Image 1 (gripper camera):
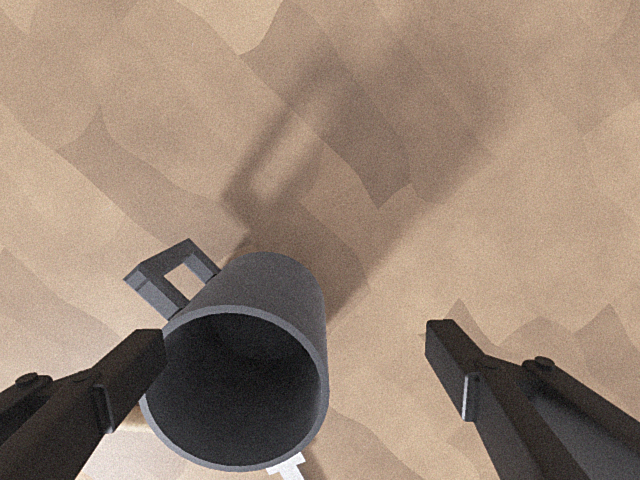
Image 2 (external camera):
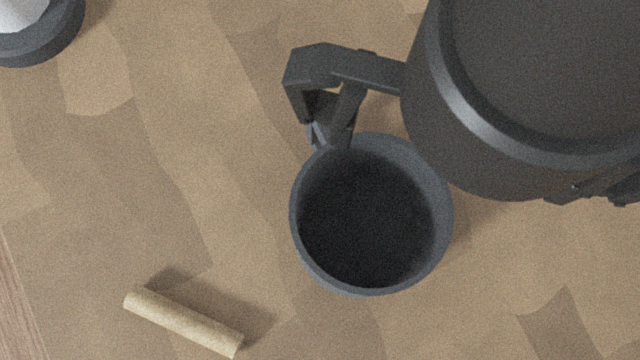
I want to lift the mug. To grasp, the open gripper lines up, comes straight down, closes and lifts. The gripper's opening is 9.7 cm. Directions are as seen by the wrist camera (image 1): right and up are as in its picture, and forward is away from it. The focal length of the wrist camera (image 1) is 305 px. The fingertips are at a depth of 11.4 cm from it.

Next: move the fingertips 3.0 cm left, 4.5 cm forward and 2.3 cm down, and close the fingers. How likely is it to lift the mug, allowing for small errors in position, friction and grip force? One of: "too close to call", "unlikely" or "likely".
likely
